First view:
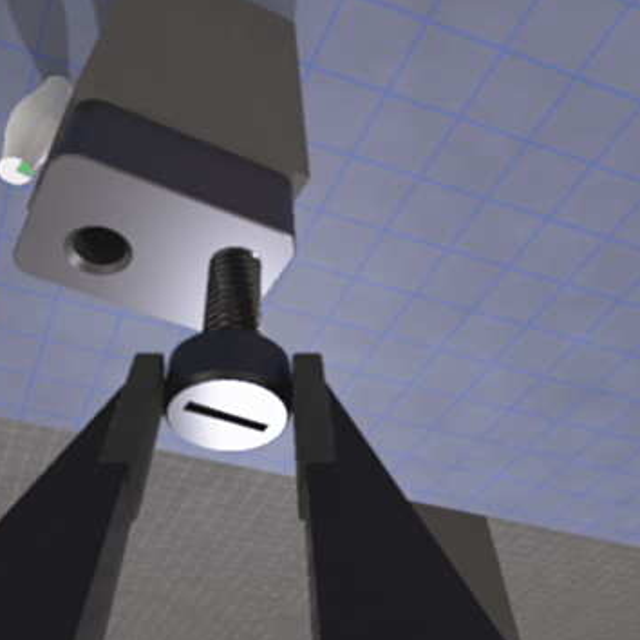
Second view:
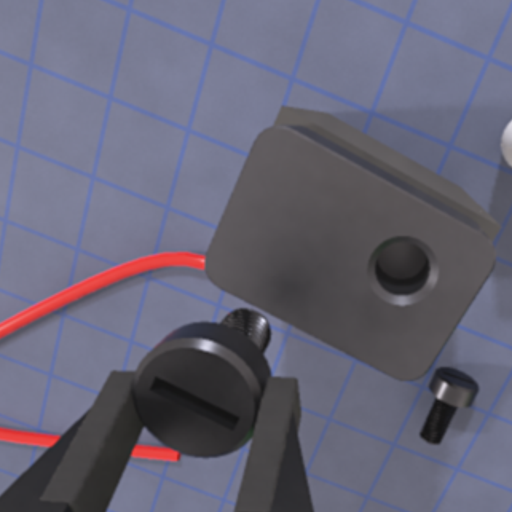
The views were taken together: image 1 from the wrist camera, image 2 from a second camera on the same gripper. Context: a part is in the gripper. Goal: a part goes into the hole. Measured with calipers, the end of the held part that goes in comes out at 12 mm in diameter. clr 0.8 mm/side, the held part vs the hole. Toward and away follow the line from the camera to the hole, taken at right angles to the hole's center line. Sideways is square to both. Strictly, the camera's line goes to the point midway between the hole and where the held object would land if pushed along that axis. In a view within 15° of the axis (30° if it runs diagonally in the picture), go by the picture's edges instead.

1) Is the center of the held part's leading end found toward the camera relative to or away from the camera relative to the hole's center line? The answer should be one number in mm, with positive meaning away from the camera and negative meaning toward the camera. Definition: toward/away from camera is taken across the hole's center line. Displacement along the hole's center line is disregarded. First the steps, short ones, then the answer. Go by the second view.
The second view: tip at (246, 331), hole at (402, 271)
The first view: tip at (235, 264), hole at (98, 251)
Let g be the gap along the axis, d the offset away from the second view's camera, and s the offset to the right in the second view
s ≈ -28.6 mm
In the second view it looks 12.1 mm out along the axis: 0.24 g + 0.88 d + 0.42 s = 12.1
In the first view it looks -4.3 mm out along the axis: 0.72 g - 0.69 d - 0.02 s = -4.3
Solving: g = 15.5 mm, d = 23.2 mm
=> 23.2
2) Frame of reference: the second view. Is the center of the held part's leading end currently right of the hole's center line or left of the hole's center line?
Left
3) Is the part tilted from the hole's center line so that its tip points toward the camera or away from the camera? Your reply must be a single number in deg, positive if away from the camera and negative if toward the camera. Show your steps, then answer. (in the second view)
If it were straight, the part would be seen about 25° from end-on
It's seen about 25° from end-on
Its back end leans 25 - 25 = 0°
=> 0
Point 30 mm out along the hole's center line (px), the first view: (67, 353)
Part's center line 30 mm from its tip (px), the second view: (205, 388)
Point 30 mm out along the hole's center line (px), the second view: (403, 309)
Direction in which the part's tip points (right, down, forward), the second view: [0.08, -0.35, 0.93]
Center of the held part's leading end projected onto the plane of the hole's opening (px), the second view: (261, 310)
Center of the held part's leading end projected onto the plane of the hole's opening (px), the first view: (237, 216)
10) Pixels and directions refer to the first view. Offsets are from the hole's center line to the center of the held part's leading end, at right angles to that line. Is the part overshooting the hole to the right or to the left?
right
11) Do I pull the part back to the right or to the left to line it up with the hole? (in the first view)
left
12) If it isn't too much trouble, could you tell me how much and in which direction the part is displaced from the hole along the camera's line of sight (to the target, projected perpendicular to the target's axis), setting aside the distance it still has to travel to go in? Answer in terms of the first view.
18.4 mm toward the camera
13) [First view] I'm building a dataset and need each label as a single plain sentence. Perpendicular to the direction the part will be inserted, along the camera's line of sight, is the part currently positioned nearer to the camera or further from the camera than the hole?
It is positioned nearer to the camera.
